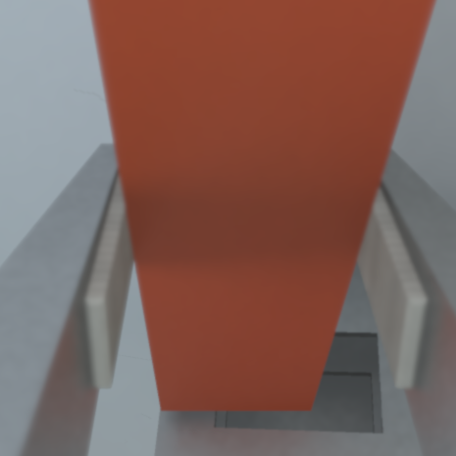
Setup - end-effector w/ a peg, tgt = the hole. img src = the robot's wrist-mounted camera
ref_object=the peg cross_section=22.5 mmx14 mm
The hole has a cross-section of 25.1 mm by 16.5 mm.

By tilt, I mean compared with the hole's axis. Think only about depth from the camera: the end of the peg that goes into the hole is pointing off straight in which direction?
Away from the camera
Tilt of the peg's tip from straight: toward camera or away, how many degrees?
Away, 3°
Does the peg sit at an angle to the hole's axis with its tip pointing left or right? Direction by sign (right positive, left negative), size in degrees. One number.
-5
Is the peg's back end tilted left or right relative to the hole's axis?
Right
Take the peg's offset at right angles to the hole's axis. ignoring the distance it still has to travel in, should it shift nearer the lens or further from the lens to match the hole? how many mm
nearer the lens, 2 mm
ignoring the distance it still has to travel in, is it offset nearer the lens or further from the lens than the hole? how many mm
further from the lens, 2 mm
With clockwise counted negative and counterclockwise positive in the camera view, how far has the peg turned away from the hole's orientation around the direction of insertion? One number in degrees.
+4°
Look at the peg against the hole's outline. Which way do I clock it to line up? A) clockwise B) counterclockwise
A
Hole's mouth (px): (298, 378)
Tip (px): (235, 366)
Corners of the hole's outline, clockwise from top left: (221, 329), (377, 332), (383, 433), (214, 427)
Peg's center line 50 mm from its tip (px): (245, 176)
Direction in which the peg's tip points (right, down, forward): [0.00, 0.55, 0.83]
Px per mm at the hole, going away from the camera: 6.0
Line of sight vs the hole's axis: 24°
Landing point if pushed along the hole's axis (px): (236, 373)
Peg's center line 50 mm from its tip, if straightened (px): (198, 159)
